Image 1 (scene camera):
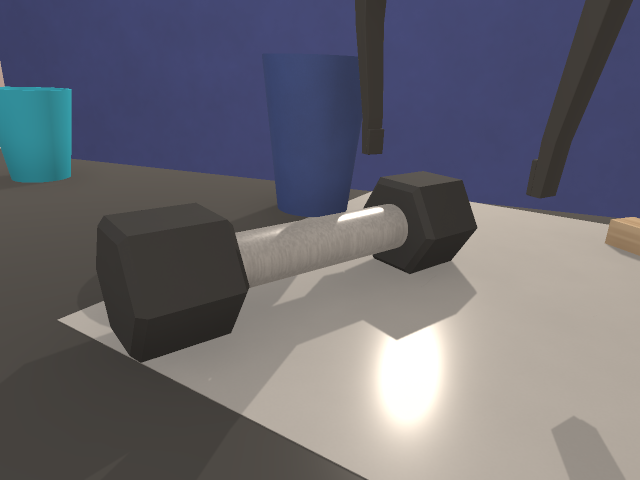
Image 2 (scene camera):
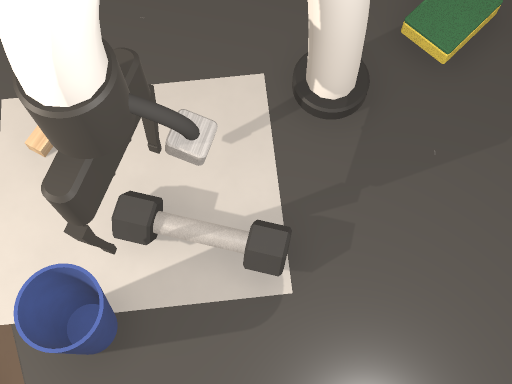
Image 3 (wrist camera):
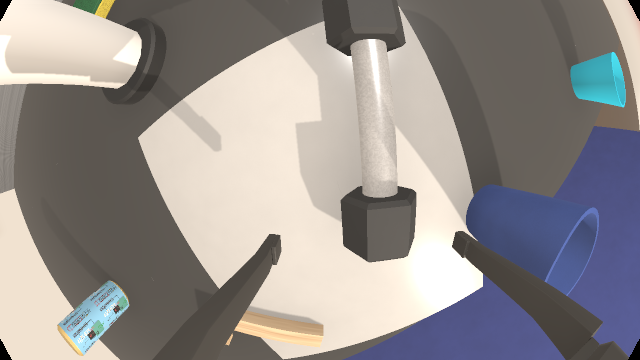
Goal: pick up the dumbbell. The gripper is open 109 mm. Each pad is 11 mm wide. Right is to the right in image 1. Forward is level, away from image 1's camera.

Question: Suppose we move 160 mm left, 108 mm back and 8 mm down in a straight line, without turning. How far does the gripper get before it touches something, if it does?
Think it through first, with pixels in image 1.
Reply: Path of the gripper's tip: [440, 170] to [5, 246]
Height above the table: 53 mm to 45 mm
Nothing is in the way.
Answer: All the way
